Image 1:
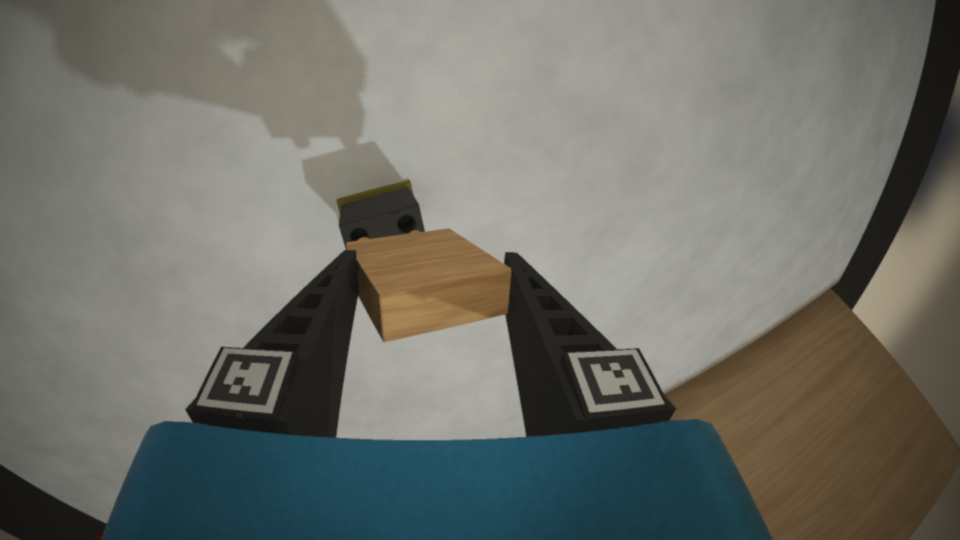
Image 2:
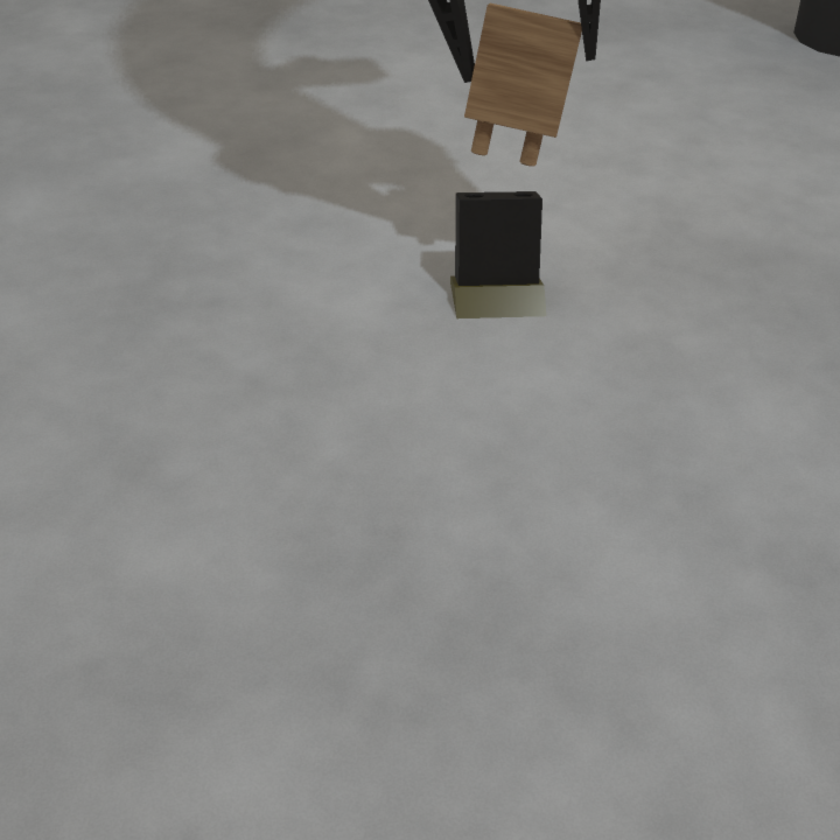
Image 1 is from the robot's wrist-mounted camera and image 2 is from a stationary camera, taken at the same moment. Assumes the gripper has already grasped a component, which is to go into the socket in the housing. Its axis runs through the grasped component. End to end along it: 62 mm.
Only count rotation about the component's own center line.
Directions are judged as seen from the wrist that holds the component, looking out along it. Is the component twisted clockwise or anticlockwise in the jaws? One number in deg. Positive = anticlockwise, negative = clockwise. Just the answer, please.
2
